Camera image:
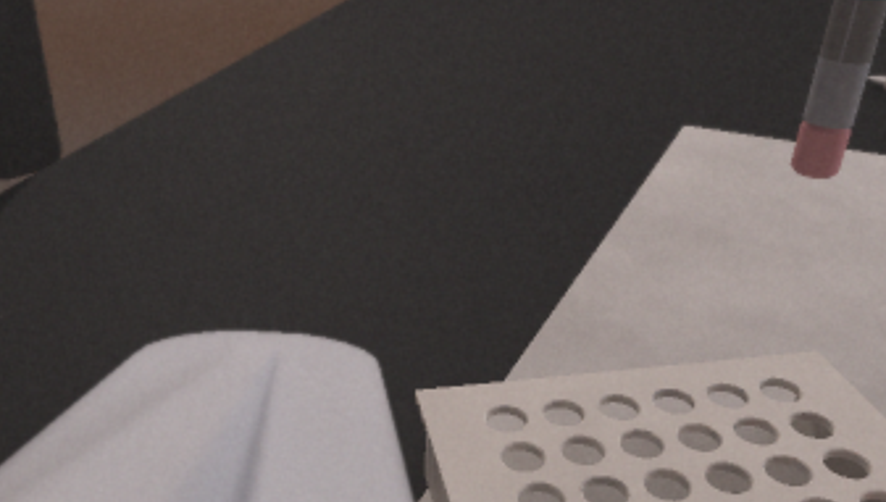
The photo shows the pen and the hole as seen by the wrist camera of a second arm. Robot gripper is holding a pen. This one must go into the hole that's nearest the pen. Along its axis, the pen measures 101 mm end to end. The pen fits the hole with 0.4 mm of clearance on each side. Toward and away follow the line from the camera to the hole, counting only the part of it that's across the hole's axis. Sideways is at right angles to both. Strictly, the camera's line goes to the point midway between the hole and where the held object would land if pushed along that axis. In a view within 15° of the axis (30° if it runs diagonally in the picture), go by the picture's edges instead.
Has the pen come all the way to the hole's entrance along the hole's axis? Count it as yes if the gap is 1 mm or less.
no
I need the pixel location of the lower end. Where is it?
[813, 172]
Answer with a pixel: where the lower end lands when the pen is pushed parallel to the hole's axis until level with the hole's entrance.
[749, 424]
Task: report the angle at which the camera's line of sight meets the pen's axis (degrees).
73°
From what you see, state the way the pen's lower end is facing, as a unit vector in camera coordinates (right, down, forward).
[-0.04, 0.87, 0.49]
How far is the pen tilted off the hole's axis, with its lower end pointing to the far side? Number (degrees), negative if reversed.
-3
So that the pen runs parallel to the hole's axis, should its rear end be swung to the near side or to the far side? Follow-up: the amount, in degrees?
near side, 3°
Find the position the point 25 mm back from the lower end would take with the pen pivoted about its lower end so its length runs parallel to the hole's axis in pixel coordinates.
[846, 40]
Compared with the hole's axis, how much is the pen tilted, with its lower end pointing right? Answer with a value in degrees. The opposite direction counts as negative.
-1
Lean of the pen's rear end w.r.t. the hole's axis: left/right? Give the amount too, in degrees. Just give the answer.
right, 1°
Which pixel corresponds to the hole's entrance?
[756, 430]
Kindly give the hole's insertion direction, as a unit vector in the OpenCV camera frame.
[0.00, 0.86, 0.52]
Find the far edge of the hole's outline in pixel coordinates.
[759, 419]
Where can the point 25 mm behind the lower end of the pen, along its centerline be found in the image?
[850, 39]
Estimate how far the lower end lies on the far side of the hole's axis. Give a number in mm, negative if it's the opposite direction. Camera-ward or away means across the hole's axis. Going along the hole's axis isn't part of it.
1.7
